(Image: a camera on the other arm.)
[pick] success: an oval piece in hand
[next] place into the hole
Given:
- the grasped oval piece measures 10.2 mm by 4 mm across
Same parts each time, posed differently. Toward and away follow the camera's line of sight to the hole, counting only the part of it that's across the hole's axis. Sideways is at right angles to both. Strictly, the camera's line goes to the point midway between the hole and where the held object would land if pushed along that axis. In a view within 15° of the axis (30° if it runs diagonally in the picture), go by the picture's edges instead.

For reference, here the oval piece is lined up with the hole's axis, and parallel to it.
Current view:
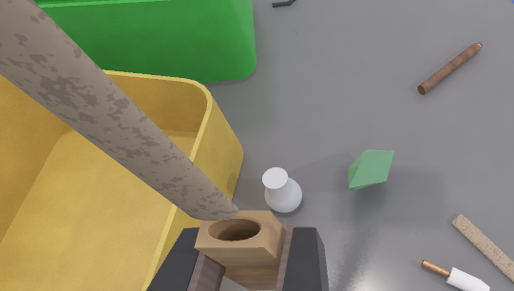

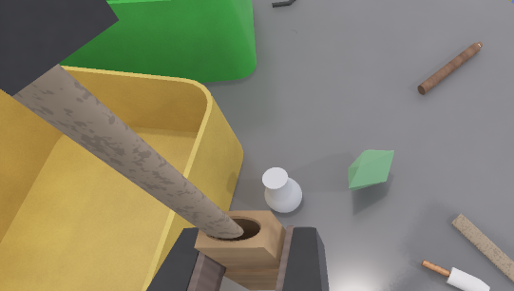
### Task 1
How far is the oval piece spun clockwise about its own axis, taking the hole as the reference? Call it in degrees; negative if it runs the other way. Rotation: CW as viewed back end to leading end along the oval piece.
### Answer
10
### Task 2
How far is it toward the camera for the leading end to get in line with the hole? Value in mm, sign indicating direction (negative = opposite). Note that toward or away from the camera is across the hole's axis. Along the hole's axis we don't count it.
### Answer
2
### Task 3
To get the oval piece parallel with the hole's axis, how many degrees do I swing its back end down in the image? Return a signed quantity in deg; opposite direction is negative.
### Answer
0

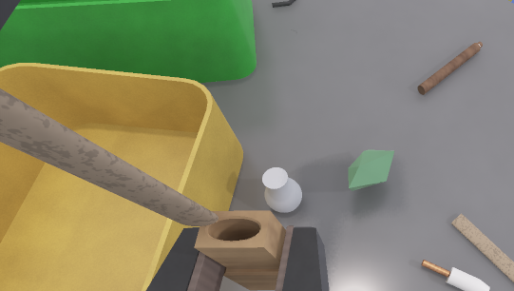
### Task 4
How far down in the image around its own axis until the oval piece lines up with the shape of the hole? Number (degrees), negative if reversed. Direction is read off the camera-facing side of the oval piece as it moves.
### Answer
-4
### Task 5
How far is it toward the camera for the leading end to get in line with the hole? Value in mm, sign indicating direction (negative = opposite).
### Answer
8
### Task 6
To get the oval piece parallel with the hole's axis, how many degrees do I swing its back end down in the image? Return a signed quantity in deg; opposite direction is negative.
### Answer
-6

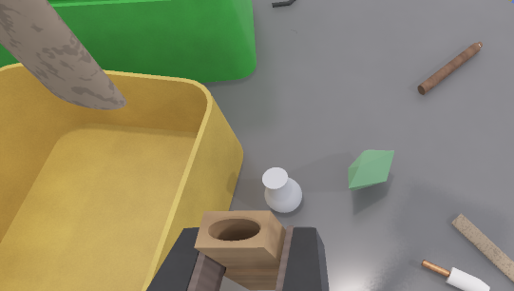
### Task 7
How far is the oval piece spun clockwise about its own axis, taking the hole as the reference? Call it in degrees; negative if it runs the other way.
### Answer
15
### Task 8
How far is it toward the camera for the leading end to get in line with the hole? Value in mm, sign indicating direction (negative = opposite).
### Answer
4
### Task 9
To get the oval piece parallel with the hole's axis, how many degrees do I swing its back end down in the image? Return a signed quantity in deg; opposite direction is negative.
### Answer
5

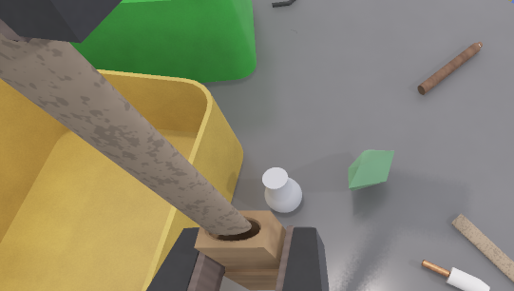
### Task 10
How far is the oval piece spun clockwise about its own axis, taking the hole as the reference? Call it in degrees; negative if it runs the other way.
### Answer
0
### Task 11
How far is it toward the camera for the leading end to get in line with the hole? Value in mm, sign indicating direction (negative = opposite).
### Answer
0
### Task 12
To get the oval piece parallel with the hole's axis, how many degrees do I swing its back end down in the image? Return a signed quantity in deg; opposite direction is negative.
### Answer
0

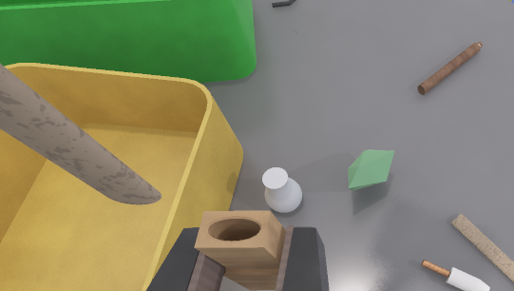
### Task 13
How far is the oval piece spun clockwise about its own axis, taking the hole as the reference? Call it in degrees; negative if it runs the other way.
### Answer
9
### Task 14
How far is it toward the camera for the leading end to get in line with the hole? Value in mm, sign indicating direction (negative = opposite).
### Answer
6
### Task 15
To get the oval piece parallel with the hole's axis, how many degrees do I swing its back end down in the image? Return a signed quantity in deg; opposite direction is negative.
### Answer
1

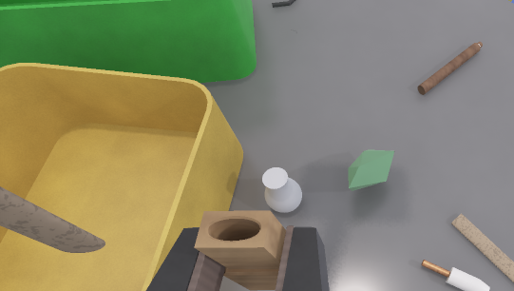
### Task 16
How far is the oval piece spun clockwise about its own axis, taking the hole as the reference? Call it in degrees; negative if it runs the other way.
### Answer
0
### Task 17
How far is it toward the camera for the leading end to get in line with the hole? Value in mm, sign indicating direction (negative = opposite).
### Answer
26
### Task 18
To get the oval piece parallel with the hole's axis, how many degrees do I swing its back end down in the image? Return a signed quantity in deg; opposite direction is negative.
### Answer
2

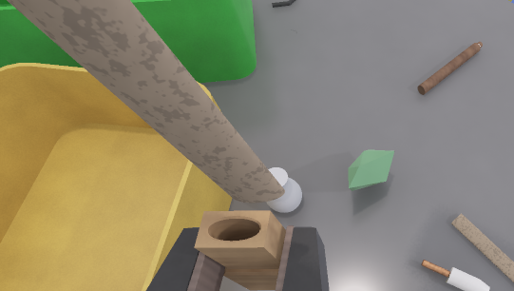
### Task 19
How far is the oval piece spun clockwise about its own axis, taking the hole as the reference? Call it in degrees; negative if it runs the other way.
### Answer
0
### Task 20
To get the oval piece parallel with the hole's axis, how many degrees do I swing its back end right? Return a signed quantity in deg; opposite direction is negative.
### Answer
3
